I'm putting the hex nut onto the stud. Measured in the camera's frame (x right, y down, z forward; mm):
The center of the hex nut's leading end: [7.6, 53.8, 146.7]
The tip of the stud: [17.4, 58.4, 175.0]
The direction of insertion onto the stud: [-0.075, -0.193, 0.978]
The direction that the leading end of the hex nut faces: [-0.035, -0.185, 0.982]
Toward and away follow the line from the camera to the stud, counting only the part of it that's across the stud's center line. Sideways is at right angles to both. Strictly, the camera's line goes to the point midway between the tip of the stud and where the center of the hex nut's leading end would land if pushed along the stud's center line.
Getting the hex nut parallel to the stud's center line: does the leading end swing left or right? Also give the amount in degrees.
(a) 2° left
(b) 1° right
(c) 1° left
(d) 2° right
a
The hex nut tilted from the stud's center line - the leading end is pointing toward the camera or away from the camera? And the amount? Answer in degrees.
1° away
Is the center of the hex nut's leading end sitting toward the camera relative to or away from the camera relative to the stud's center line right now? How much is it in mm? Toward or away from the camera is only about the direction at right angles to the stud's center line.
13 mm toward
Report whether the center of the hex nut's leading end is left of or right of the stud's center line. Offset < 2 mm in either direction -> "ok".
left
